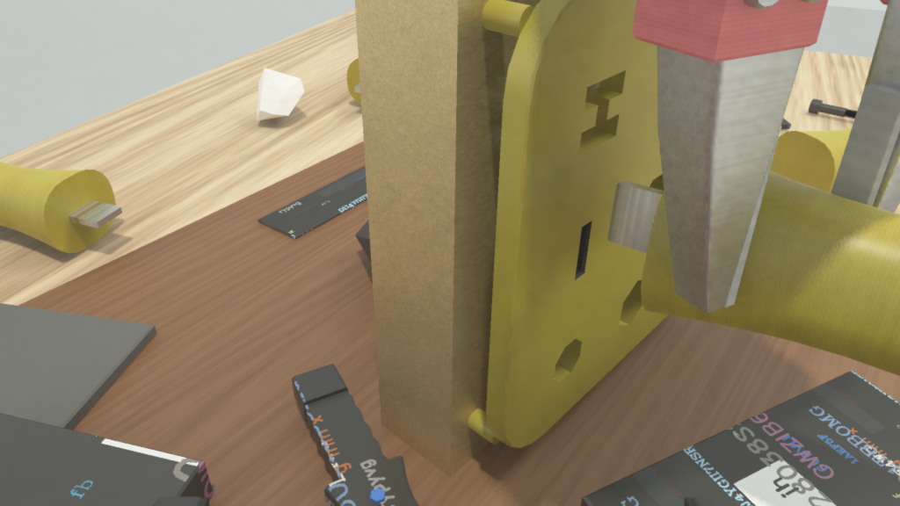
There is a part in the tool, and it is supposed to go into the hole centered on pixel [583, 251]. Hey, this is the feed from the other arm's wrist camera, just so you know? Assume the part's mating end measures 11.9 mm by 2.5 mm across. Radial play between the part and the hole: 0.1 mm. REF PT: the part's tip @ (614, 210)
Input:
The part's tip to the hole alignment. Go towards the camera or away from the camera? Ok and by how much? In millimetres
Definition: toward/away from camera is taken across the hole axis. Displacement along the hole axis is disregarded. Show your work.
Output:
Tip at (614, 210), hole at (583, 251)
Gap along the axis ≈ 6.2 mm
Pushed straight in, it lands at (586, 199)
Its miss has a component of 17.1 px towards the camera
Scale that way ≈ 2.1 px/mm
Offset = 17.1 / 2.1 = 8.1 mm
Final answer: Away, 8.1 mm

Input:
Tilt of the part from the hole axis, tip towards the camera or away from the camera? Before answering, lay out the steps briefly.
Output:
Tip at (614, 210)
30 mm back along its center line: (778, 258)
If it were straight, that would be at (772, 271)
The difference has a component of 1.0 px away from the camera
At about 1.2 px/mm, that's 1.0 / 1.2 = 0.8 mm
Its tail end leans asin(0.8 / 30) = 2° that way, so its tip points towards the camera
Final answer: Towards

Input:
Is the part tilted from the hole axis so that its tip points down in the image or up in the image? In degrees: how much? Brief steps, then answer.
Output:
Tip at (614, 210)
30 mm back along its center line: (778, 258)
If it were straight, that would be at (772, 271)
The difference has a component of 14.4 px up in the image
At about 6.04 px/mm, that's 14.4 / 6.04 = 2.4 mm
Its tail end leans asin(2.4 / 30) = 5° that way, so its tip points down in the image
Final answer: Down, 5°

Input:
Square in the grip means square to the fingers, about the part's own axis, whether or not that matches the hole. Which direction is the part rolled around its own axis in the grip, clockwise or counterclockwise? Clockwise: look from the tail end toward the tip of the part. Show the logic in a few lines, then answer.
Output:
Across its tip, its midline runs from (609, 237) to (619, 182)
Square in the fingers, that would run from (611, 236) to (617, 183)
So it's rolled about 7° clockwise
Final answer: Clockwise

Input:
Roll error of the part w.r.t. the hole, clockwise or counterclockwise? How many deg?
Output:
Clockwise, 9°

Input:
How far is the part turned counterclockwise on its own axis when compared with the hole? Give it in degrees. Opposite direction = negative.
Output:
-9

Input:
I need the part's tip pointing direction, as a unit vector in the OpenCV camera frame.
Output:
[-0.78, -0.30, 0.55]

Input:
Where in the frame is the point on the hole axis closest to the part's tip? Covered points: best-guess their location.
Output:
(609, 262)
